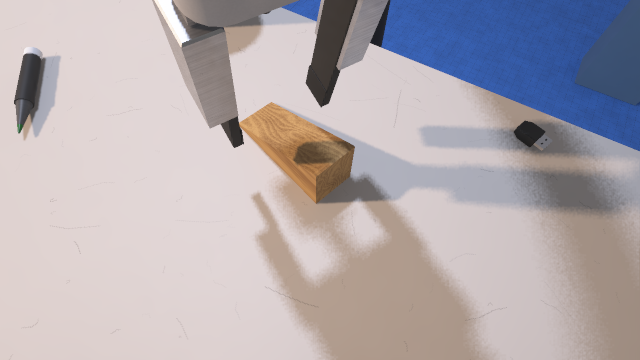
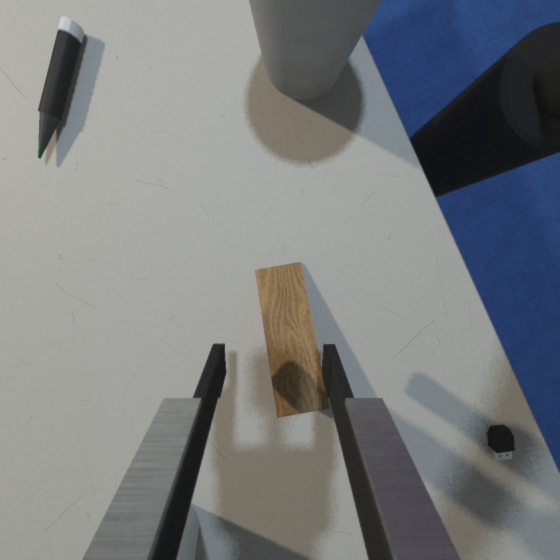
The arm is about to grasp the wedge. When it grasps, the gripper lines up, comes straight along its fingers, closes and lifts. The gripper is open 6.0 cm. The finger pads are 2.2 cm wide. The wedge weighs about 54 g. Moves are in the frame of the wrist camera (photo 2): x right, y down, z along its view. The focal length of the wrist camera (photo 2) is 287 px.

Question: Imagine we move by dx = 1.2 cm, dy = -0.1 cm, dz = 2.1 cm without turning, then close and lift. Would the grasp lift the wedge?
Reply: No

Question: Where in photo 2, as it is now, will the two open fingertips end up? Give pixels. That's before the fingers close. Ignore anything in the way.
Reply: (248, 348) and (335, 348)

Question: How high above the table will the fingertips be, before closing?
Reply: 4.1 cm

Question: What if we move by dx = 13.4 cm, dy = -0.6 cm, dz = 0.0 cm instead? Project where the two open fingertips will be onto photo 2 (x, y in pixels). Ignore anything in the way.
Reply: (442, 349) and (537, 349)

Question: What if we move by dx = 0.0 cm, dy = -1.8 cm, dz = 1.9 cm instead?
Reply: (230, 325) and (318, 325)

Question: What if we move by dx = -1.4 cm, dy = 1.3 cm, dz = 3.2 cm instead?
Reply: (215, 364) and (297, 364)

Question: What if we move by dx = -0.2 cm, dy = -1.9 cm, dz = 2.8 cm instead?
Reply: (230, 320) and (313, 320)
